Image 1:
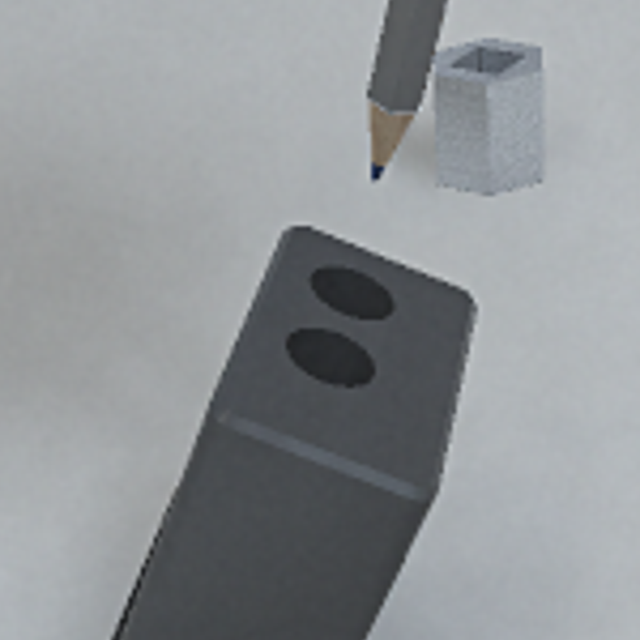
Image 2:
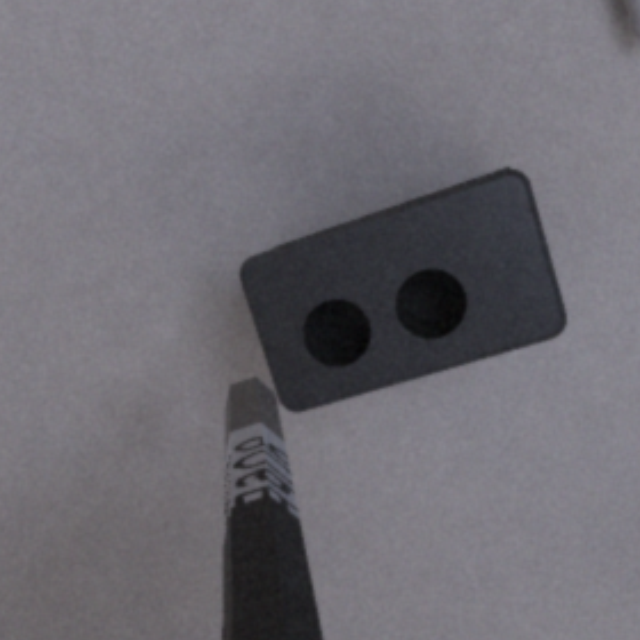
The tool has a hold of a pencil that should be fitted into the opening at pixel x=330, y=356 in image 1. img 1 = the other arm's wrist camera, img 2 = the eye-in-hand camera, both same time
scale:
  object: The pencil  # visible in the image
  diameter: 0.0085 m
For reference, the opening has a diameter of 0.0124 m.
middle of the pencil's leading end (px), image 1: (374, 180)
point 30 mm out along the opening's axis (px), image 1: (412, 163)
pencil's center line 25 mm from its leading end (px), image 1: (410, 32)
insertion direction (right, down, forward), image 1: [-0.34, 0.75, 0.57]
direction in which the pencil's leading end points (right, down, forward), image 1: [-0.19, 0.67, 0.71]
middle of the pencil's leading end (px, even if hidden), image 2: (248, 381)
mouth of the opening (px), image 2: (430, 304)
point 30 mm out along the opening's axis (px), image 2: (428, 322)
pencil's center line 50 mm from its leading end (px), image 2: (256, 469)
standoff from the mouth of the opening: 9.1 mm
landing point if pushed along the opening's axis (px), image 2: (257, 372)
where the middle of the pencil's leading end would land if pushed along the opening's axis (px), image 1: (353, 232)

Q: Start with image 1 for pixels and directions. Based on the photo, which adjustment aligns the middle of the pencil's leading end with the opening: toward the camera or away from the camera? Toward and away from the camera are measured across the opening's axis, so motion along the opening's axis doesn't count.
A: toward

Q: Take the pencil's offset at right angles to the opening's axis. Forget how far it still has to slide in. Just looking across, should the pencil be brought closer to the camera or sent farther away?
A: closer

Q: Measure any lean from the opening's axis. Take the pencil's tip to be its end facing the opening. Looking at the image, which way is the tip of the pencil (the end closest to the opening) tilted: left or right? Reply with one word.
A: right

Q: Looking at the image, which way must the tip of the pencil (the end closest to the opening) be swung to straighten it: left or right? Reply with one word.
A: left

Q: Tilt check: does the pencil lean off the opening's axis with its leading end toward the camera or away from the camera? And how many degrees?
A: away, 11°

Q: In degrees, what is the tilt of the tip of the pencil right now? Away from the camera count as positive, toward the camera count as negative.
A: +11°

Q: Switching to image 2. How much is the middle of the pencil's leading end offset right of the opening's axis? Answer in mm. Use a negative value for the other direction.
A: -30.8

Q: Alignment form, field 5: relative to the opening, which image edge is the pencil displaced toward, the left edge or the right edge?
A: Left edge
